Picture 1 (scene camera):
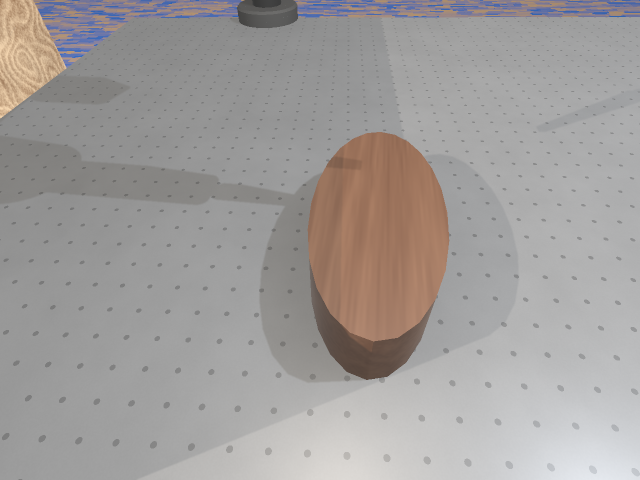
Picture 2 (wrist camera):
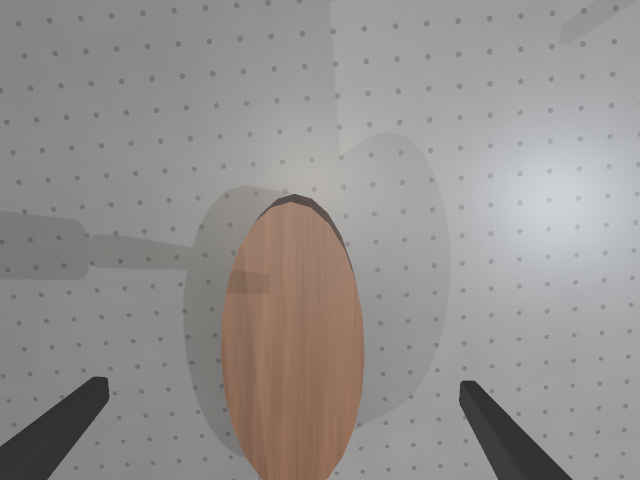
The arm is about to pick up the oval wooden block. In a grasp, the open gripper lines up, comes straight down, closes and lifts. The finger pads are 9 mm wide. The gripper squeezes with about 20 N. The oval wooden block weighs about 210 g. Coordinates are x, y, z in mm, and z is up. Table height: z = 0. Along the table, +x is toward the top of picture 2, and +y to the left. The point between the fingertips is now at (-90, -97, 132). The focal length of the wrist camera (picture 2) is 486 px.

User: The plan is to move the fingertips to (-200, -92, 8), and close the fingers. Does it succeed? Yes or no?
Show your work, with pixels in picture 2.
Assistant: Open fingertips: (203, 453) and (383, 454)
Their height above the table: 8 mm
Way in: clear.
The fingers overlap it by 29 mm from their tips.
They only catch its edge, so the first finger pushes it aside.
Answer: No
